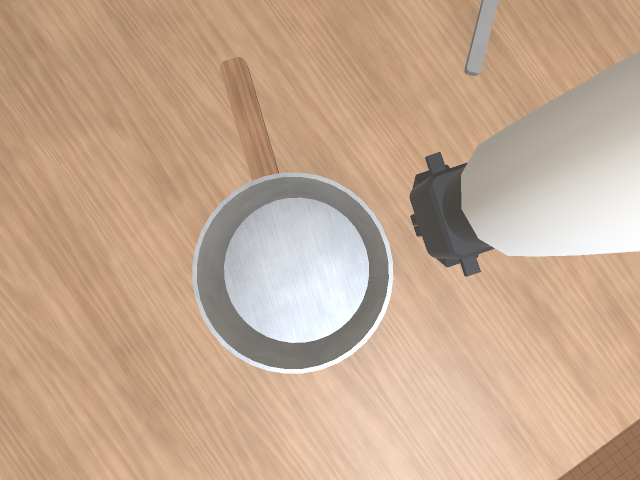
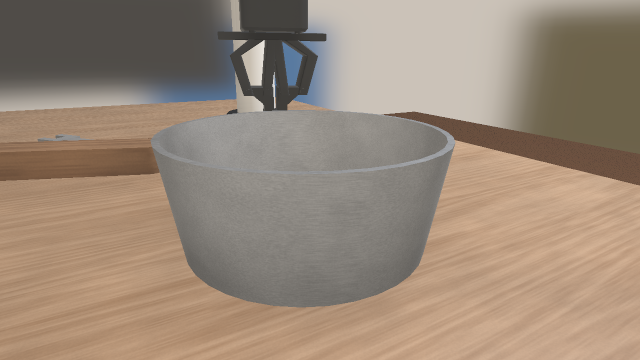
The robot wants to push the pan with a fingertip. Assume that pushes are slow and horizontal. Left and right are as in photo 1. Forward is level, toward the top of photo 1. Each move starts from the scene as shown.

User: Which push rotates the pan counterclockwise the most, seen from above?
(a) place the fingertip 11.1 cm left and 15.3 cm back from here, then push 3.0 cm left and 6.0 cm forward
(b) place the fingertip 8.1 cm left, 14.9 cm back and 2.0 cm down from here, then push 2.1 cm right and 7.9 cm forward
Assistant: (b)

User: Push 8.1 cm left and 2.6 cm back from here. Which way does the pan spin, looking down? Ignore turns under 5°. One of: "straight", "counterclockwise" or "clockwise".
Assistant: straight

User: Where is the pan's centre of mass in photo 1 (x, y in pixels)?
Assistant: [293, 264]

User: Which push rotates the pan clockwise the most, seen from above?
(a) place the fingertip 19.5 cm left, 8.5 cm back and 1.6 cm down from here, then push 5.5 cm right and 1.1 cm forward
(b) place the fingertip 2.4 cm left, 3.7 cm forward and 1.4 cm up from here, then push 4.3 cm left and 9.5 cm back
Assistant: (b)

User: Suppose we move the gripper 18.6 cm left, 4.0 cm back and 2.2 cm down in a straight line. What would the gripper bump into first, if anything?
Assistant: The pan
